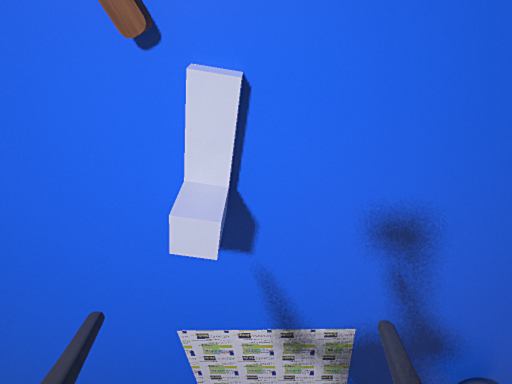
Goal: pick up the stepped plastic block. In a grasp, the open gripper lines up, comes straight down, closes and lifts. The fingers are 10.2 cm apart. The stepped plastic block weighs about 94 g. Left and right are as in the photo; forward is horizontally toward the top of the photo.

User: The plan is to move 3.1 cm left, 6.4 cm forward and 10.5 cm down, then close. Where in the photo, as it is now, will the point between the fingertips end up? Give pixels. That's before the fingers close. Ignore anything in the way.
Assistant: (193, 69)

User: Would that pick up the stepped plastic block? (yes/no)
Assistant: no

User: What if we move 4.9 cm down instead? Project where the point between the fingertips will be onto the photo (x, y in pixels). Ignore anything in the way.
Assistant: (247, 230)

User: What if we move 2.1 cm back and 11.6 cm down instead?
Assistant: (253, 191)

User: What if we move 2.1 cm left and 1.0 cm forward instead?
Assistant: (179, 301)

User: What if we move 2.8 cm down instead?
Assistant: (244, 263)

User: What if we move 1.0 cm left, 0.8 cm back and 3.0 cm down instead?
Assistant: (222, 270)

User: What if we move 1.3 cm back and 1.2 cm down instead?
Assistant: (242, 311)

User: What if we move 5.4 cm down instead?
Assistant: (247, 225)

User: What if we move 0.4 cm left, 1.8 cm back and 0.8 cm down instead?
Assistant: (233, 327)
